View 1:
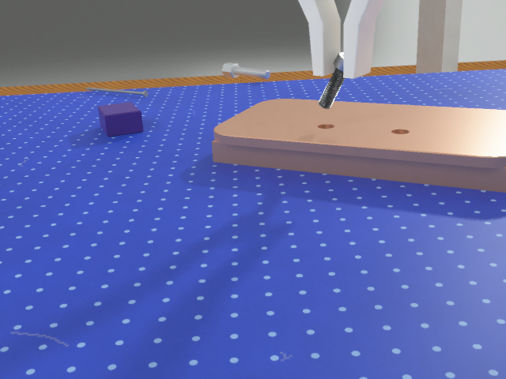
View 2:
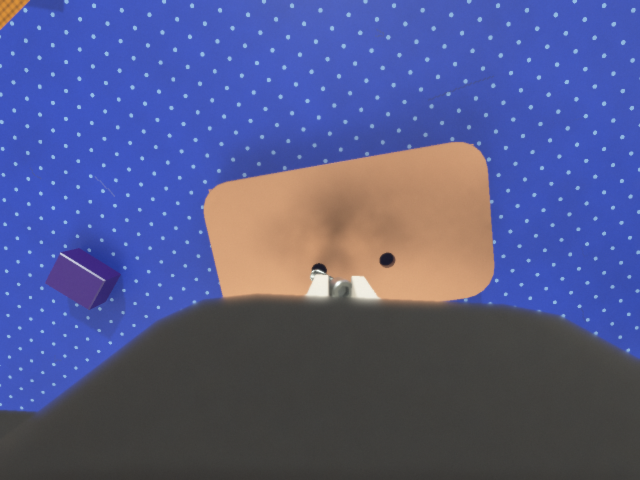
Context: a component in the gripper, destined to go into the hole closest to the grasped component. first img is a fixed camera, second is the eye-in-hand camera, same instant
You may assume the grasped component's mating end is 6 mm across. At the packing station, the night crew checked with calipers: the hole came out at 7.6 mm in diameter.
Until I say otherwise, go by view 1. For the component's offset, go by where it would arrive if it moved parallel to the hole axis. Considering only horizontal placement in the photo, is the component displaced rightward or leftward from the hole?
It's displaced leftward.
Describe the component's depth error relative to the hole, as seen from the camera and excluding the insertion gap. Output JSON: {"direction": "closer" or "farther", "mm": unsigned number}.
{"direction": "farther", "mm": 0.8}
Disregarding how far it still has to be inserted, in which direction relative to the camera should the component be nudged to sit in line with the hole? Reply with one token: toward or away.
toward
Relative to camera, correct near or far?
Near
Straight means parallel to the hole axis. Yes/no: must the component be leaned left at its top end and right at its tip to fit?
yes
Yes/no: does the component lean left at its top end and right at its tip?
no
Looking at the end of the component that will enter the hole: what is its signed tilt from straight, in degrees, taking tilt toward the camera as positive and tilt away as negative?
-13°
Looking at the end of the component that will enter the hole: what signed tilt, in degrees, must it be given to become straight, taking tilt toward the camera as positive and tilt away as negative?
13°
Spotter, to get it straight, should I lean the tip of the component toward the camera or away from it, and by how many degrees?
Toward the camera, 13°
